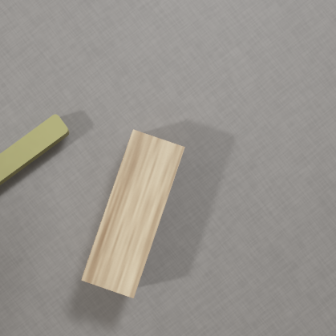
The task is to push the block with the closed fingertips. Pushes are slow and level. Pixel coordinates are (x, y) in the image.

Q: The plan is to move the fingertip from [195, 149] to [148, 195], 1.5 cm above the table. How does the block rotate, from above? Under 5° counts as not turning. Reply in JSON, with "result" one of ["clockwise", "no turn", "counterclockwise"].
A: {"result": "counterclockwise"}
